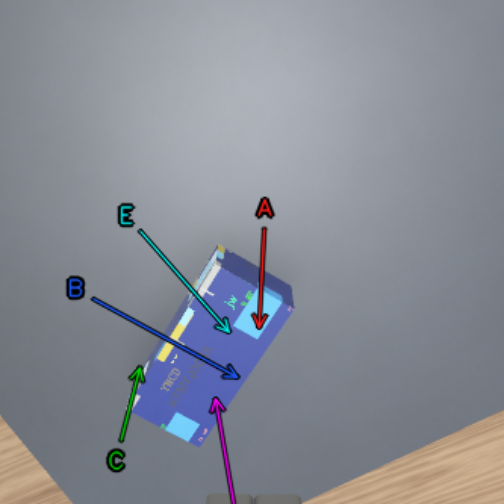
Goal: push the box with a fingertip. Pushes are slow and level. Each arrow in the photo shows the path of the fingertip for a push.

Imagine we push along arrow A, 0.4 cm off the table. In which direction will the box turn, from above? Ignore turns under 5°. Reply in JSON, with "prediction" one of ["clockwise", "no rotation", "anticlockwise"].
{"prediction": "clockwise"}
